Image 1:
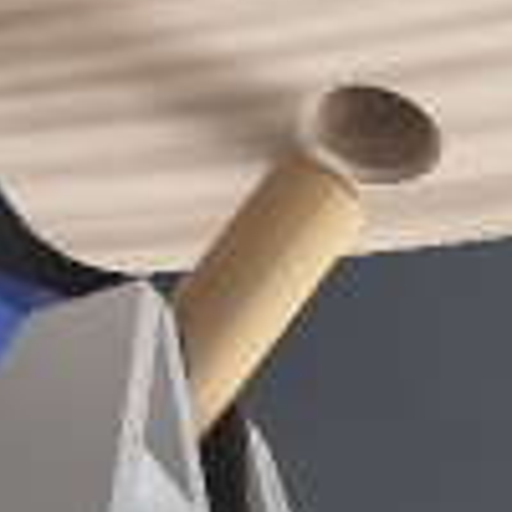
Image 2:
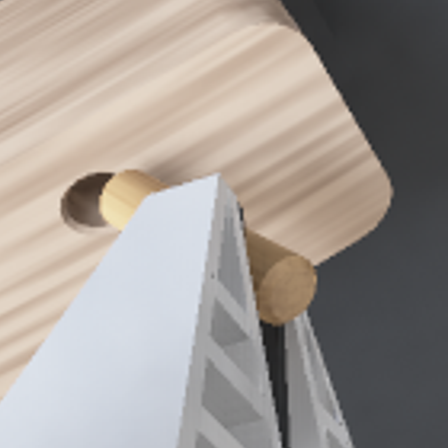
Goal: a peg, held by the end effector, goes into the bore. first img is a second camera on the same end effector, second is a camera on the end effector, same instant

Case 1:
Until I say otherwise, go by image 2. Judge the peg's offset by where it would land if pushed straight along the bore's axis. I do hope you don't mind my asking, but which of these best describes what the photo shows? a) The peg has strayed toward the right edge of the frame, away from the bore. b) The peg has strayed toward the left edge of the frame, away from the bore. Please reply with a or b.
a
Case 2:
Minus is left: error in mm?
2.7 mm
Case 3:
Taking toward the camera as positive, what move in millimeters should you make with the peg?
-2.3 mm
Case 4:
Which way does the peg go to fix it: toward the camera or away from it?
Away from the camera, 2.3 mm.
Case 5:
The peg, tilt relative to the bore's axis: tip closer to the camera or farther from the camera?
Farther
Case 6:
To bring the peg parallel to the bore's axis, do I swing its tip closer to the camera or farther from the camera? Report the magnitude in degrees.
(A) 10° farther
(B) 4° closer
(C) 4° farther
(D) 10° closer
D
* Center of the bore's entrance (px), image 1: x=368, y=136
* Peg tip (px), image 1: x=325, y=182
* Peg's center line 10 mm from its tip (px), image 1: x=238, y=297
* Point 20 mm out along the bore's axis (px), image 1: x=301, y=382
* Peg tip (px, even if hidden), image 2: x=123, y=196
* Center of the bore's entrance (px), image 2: x=101, y=204
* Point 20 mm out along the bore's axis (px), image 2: x=139, y=322
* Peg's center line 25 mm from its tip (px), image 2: x=260, y=275
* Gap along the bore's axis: 2.4 mm
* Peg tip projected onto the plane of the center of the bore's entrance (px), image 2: x=119, y=183
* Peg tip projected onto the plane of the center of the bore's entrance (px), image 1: x=332, y=156
